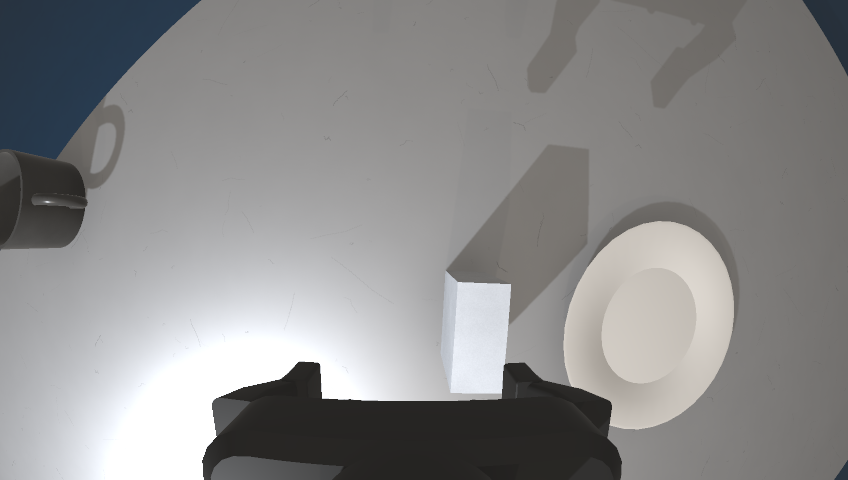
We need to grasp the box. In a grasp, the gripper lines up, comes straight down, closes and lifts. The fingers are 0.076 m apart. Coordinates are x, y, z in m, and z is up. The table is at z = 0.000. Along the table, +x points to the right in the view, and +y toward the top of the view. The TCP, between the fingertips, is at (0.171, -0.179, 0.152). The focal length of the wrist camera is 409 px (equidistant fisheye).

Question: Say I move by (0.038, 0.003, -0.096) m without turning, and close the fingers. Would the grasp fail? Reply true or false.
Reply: false

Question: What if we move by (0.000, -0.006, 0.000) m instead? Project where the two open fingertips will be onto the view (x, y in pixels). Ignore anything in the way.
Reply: (322, 395) and (501, 396)

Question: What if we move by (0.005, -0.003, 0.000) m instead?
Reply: (334, 389) and (514, 388)

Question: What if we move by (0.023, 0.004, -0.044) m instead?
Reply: (383, 347) and (527, 345)

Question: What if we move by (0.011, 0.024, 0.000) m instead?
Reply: (344, 328) and (529, 328)
